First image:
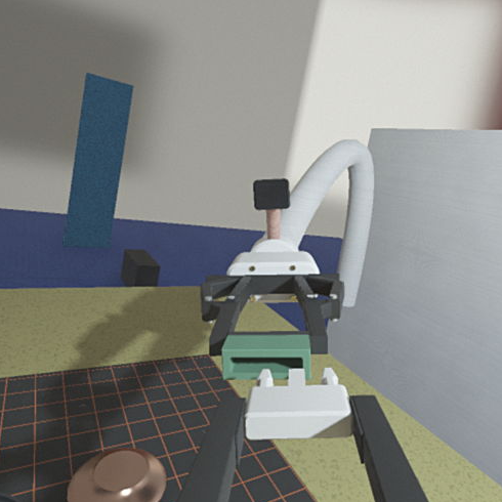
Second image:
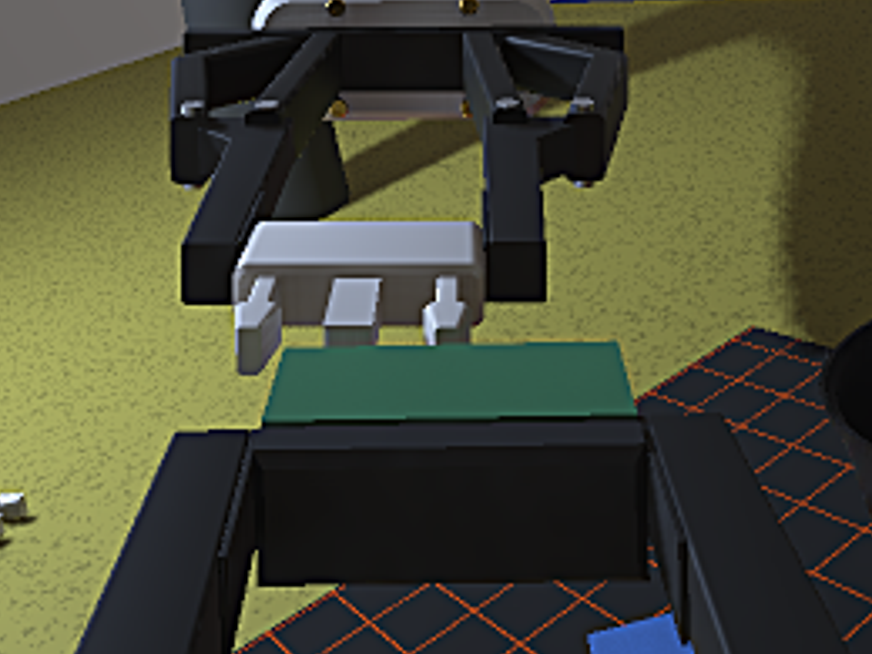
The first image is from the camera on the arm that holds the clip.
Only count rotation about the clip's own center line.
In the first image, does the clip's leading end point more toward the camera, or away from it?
away
